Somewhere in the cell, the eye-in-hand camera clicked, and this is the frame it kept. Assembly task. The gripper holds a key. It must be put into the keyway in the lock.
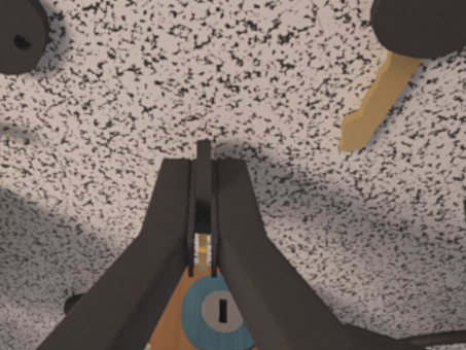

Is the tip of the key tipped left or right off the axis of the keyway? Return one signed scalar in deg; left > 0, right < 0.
-4

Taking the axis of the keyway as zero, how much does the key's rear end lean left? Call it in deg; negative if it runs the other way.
4

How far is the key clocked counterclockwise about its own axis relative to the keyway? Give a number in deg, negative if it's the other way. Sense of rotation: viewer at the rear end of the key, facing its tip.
2

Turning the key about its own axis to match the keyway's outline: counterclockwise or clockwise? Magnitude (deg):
2° clockwise

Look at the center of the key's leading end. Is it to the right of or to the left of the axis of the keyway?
left

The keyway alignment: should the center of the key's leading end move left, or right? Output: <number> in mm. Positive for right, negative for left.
8.9

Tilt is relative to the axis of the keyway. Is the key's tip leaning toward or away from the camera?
It's leaning away from the camera.

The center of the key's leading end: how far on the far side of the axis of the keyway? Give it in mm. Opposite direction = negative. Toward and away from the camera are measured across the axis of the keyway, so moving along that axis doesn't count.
6.6

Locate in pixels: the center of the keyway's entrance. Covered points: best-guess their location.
x=223, y=310

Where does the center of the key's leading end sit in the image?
x=202, y=268

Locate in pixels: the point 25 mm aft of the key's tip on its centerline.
x=203, y=221

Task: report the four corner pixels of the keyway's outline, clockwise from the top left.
x=218, y=298, x=227, y=299, x=227, y=323, x=218, y=322

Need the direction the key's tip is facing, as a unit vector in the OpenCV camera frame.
[0.03, 0.70, 0.71]

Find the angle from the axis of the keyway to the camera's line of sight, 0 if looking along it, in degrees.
27

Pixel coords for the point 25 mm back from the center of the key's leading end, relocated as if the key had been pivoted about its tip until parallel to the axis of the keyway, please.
x=210, y=219

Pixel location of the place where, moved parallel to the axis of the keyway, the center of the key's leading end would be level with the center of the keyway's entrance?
x=199, y=285

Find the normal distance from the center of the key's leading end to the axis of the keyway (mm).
11.1
